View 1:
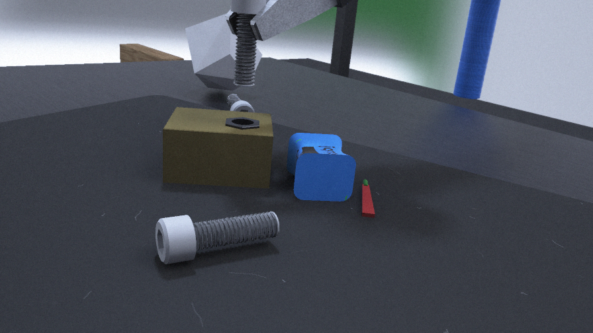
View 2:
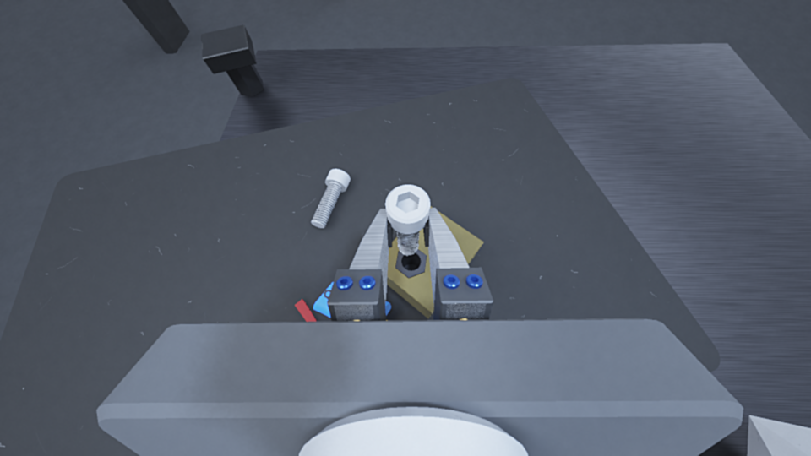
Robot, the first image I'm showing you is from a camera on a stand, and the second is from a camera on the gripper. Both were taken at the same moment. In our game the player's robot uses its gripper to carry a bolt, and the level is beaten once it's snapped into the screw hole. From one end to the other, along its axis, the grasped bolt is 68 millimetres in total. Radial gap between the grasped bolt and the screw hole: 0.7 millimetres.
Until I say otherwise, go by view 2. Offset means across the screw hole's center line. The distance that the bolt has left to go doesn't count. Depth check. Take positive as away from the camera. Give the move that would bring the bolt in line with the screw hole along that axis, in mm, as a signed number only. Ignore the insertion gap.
-3

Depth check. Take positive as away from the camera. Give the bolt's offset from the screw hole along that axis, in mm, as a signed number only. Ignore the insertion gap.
+3
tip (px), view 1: [244, 84]
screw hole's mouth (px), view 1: [242, 121]
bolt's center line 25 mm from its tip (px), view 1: [245, 50]
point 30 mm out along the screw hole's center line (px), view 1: [244, 83]
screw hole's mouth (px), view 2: [411, 261]
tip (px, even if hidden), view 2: [408, 246]
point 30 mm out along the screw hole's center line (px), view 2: [411, 249]
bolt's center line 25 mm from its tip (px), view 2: [408, 233]
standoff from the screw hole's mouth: 30 mm
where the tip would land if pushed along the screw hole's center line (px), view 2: [408, 258]
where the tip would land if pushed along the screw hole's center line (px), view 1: [241, 123]

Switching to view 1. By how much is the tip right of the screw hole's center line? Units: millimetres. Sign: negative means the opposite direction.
-1
